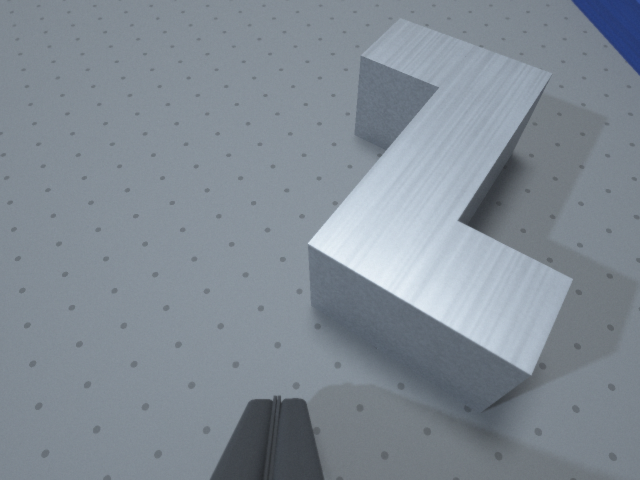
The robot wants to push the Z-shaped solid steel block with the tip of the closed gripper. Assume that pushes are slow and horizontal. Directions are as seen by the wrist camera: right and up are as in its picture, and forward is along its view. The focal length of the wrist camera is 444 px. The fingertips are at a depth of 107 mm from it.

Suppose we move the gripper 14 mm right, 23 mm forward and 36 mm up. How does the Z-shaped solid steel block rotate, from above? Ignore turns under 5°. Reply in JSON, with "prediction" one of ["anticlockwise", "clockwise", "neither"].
{"prediction": "clockwise"}
